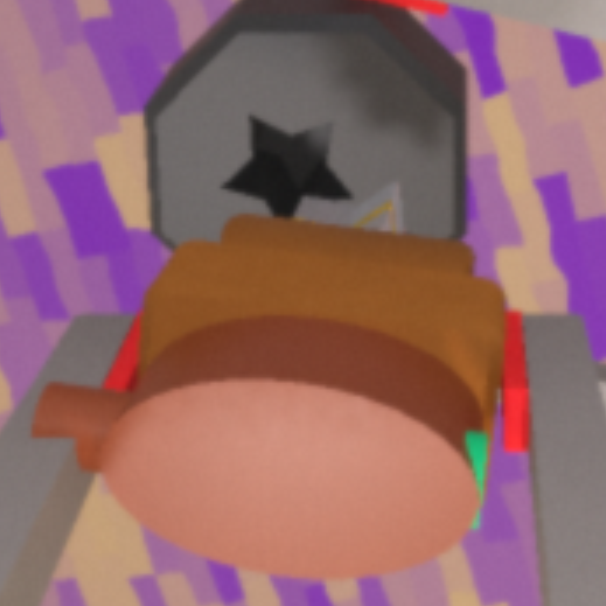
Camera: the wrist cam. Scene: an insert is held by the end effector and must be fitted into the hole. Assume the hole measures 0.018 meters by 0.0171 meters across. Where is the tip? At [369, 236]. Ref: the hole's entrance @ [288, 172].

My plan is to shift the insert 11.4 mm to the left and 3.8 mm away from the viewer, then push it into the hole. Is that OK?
Not yet. Swing the insert's back end 4° to the right and 2° away from the viewer, pivoting on its tip. Roll it 16° clockwise, as seen from its back end. Then make that move, and push it straight in.
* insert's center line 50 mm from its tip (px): [306, 427]
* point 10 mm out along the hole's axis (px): [280, 198]
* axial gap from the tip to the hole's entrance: 25.7 mm
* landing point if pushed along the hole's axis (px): [379, 164]
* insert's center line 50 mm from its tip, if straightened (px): [337, 458]
